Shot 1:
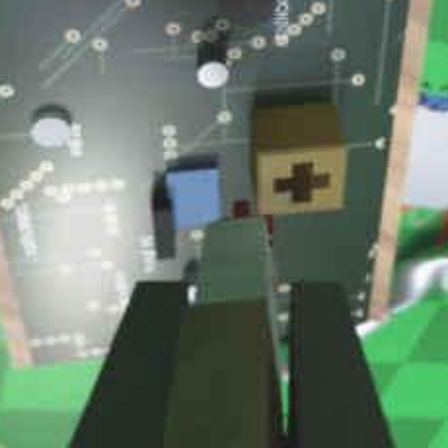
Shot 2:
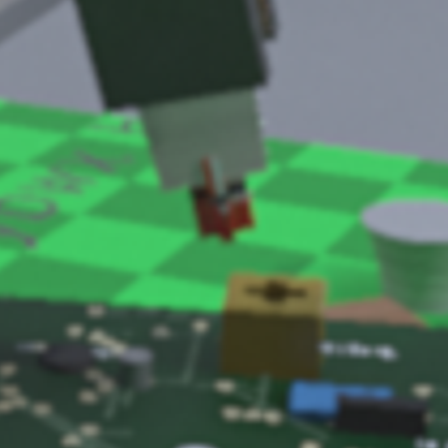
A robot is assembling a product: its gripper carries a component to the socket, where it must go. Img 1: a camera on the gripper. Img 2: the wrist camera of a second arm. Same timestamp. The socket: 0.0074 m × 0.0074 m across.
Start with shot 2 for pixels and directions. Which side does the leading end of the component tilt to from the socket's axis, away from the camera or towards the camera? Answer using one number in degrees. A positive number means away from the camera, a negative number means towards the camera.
7.3
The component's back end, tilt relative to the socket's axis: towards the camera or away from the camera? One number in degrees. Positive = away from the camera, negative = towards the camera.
-7.3
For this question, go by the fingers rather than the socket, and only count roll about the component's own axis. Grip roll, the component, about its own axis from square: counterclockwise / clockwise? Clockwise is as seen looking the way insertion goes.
counterclockwise
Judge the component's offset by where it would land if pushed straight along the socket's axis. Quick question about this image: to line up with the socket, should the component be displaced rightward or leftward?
It should be displaced rightward.
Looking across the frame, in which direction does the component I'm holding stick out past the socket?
To the left.
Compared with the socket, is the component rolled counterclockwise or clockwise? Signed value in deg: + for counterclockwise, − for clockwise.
6.1
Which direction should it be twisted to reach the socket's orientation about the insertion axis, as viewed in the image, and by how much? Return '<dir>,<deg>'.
clockwise,6.1
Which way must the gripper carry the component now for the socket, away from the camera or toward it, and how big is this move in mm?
Away from the camera, 8.2 mm.
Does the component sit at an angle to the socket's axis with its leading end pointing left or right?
right
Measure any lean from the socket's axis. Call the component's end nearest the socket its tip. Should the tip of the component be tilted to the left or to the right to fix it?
The tip should be tilted to the left.
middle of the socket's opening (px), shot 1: (301, 183)
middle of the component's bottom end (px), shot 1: (245, 223)
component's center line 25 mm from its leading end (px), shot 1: (237, 411)
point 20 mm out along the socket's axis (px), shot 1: (335, 322)
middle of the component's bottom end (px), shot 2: (227, 231)
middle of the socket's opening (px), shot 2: (275, 291)
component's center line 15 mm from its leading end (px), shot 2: (199, 108)
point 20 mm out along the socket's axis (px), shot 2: (284, 126)
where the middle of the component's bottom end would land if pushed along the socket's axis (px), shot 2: (224, 314)
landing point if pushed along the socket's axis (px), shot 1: (235, 159)
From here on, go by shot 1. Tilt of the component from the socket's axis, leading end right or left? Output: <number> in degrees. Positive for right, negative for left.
5.7
